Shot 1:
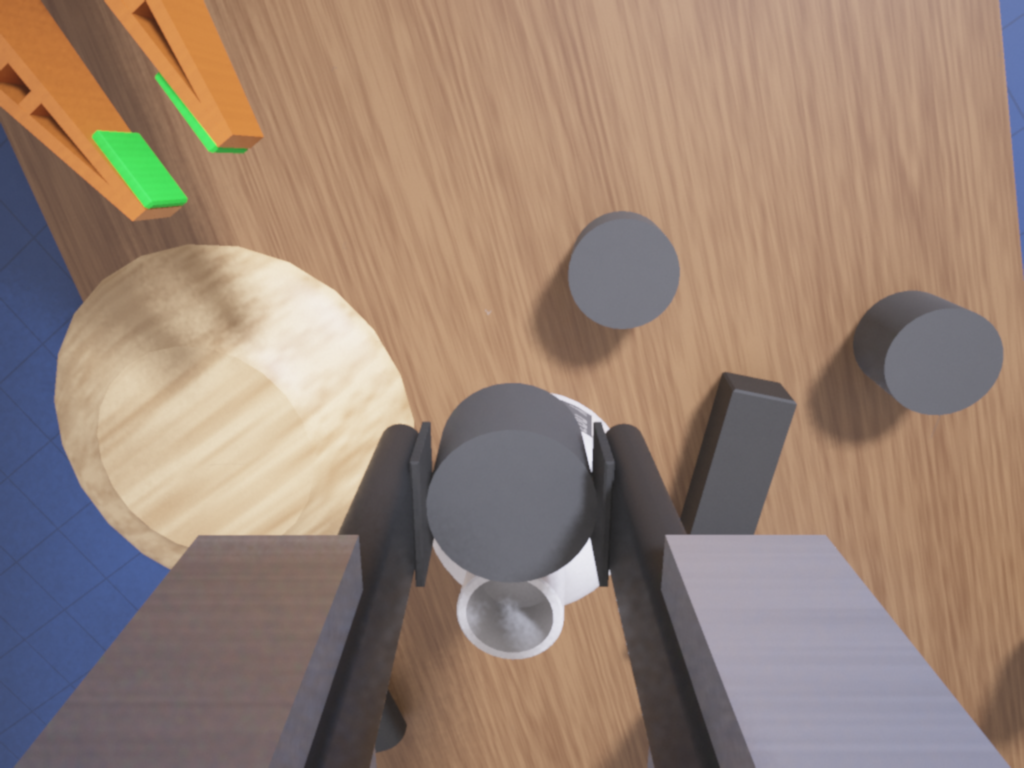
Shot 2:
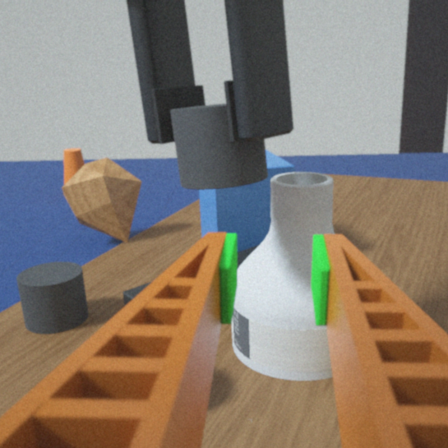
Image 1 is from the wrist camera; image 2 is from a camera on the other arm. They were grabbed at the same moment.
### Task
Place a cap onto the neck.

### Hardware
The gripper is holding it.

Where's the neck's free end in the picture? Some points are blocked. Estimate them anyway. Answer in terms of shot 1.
(509, 615)
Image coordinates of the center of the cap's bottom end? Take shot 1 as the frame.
(512, 450)
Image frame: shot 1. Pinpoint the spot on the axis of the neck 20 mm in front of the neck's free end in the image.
(498, 676)
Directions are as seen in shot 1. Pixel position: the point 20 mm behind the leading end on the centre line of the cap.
(512, 497)
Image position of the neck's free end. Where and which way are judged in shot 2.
(301, 178)
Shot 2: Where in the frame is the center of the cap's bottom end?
(224, 180)
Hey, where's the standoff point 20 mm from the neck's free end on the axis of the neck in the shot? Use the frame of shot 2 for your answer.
(302, 127)
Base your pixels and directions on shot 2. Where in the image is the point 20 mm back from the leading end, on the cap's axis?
(217, 118)
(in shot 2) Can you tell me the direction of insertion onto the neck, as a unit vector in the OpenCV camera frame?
[0.01, 0.94, 0.33]
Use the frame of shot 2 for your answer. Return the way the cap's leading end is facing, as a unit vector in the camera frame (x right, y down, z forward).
[0.09, 0.96, 0.27]
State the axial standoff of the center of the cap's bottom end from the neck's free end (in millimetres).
8.0 mm
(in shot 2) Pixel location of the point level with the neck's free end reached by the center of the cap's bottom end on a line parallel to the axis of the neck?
(225, 204)
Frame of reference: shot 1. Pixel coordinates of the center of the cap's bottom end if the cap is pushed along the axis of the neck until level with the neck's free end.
(516, 435)
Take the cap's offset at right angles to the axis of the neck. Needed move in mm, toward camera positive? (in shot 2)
-34.9 mm
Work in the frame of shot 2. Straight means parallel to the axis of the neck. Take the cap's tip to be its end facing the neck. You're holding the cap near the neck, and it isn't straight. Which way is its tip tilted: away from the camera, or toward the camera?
toward
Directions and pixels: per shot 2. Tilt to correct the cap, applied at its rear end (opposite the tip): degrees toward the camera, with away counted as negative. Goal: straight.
4°
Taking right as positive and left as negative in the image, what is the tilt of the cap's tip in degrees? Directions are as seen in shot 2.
5°
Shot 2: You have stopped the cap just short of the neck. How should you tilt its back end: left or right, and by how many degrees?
Right, 5°
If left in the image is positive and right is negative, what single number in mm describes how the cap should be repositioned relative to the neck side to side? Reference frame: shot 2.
-27.4 mm
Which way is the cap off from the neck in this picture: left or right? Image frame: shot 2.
left
